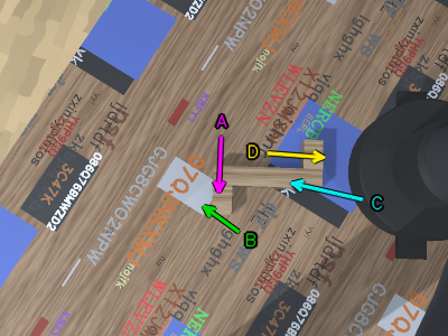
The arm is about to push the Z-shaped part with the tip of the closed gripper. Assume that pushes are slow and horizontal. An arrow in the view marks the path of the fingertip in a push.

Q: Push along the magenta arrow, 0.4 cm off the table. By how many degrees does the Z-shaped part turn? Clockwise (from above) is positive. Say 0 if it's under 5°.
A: -25
